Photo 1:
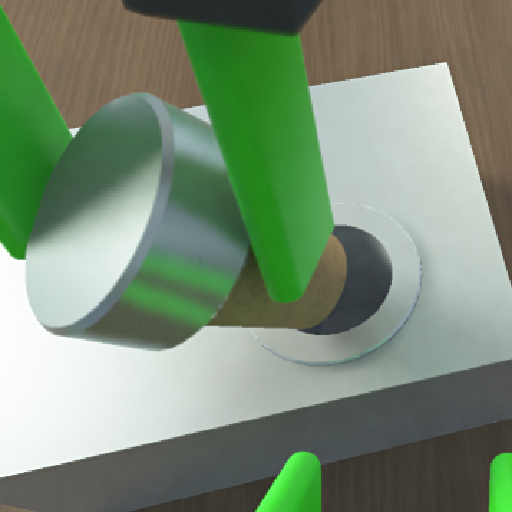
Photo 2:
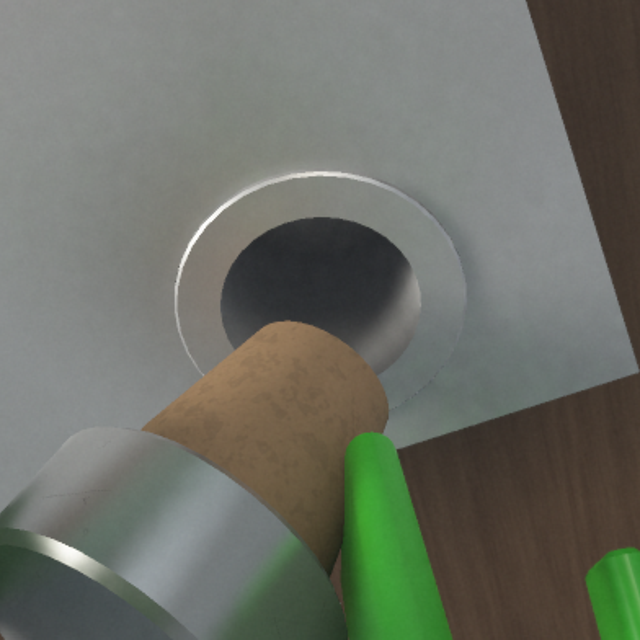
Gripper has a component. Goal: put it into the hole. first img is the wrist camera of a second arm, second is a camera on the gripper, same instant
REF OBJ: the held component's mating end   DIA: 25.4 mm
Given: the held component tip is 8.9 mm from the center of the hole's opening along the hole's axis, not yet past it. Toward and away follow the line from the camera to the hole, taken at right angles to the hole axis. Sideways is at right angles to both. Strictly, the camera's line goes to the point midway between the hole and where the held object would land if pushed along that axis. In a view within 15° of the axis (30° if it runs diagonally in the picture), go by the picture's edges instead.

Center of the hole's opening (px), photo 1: [330, 277]
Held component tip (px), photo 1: [309, 279]
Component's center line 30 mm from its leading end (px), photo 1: [158, 230]
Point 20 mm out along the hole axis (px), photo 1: [304, 225]
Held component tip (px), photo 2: [317, 383]
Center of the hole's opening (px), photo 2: [320, 307]
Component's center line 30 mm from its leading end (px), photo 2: [173, 587]
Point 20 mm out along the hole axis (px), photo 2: [325, 402]
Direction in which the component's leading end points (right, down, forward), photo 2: [0.49, -0.51, 0.70]
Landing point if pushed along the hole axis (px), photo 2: [316, 342]
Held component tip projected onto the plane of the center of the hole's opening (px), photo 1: [321, 300]
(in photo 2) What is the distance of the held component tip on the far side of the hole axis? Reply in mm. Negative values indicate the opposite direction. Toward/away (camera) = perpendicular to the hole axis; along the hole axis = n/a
+5.2
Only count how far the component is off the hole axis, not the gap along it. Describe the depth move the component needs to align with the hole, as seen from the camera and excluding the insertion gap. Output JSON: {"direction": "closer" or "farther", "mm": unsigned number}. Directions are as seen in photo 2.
{"direction": "closer", "mm": 5.2}
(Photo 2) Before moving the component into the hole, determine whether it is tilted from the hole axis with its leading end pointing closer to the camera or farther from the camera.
Closer
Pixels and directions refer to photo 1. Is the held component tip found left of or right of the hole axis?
Left
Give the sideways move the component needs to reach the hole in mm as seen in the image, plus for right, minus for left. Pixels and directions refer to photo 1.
+3.7 mm
